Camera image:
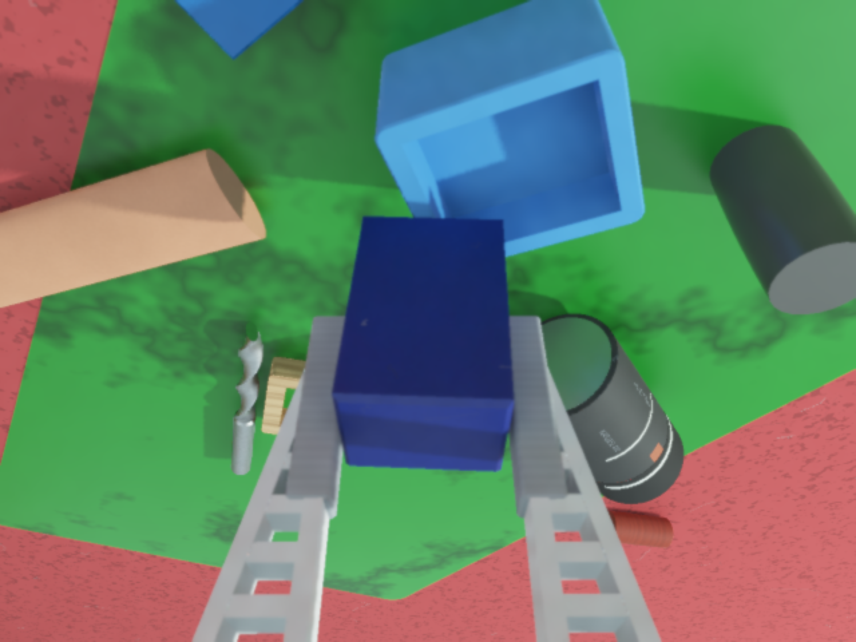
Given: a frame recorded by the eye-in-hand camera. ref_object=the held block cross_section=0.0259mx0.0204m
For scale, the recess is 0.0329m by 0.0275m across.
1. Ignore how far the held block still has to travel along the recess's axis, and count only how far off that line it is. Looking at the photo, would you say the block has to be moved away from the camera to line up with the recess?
No
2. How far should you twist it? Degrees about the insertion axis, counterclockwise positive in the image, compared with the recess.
+21
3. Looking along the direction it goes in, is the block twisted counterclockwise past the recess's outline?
No.
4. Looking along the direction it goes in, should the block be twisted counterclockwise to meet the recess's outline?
Yes.
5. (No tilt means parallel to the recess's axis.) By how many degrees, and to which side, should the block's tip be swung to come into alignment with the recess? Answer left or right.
2 degrees, left
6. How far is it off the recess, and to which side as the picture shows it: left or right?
16.7 mm to the left
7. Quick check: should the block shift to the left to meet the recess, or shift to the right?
It should shift to the right.
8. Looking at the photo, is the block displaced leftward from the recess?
Yes
